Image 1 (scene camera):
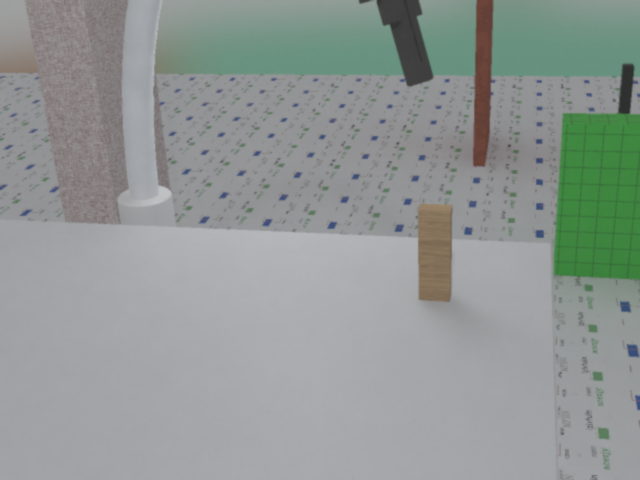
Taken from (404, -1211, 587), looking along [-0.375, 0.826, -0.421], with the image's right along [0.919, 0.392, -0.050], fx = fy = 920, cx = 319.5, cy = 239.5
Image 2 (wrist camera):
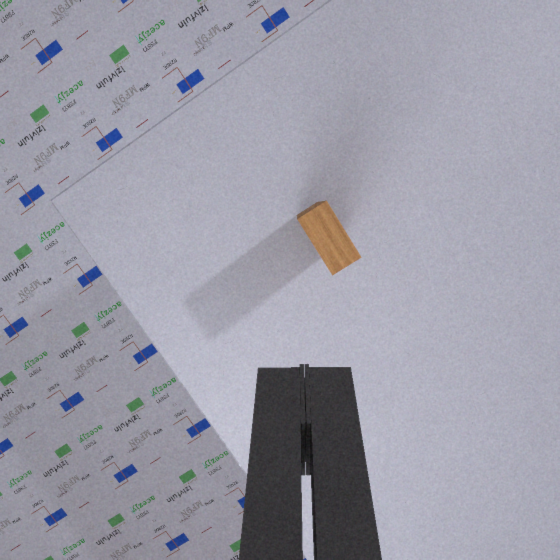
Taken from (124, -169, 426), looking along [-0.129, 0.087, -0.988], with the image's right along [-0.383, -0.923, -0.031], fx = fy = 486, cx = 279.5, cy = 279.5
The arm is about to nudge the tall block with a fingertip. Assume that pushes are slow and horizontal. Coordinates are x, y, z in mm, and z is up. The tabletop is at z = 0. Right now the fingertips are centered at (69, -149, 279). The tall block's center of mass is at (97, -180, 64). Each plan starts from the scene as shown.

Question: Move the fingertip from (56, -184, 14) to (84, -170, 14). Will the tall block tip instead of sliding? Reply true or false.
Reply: false

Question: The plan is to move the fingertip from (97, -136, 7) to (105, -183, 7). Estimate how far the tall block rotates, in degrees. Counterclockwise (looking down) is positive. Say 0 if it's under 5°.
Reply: -27

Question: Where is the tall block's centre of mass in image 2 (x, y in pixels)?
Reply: (323, 232)

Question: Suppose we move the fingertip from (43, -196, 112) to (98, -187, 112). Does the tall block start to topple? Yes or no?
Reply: Yes

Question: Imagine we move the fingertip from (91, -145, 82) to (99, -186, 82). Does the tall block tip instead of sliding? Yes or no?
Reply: Yes

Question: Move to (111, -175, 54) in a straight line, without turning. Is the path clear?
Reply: No.

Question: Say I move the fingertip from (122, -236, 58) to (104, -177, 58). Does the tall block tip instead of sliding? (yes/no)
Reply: yes
